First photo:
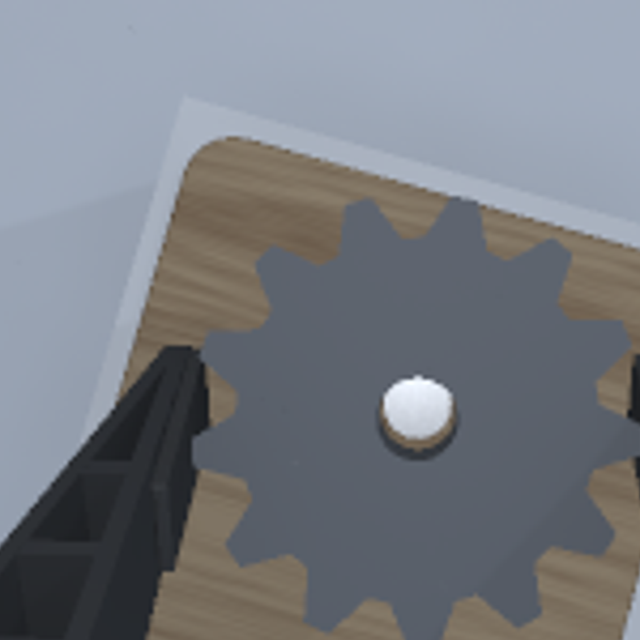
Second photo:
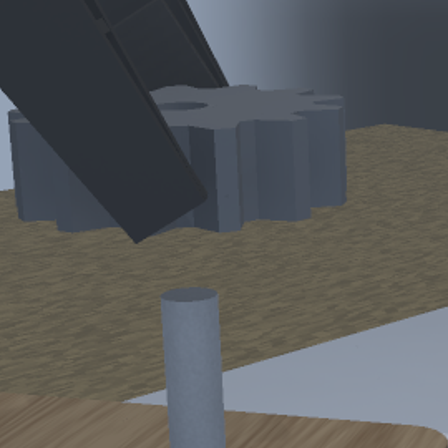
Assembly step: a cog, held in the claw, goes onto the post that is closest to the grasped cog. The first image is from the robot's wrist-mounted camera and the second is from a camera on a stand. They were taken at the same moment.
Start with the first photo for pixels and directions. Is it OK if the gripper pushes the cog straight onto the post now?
Yes. It's lined up and straight, so push it straight on.
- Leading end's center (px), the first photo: (417, 411)
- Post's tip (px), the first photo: (417, 404)
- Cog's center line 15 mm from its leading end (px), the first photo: (417, 419)
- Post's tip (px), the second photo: (189, 294)
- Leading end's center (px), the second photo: (183, 200)
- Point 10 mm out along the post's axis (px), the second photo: (185, 239)
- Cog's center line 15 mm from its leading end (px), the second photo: (178, 113)
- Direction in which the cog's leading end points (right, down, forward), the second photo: [0.03, 0.96, 0.28]
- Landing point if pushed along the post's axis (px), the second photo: (189, 294)
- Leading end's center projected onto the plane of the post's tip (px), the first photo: (417, 404)
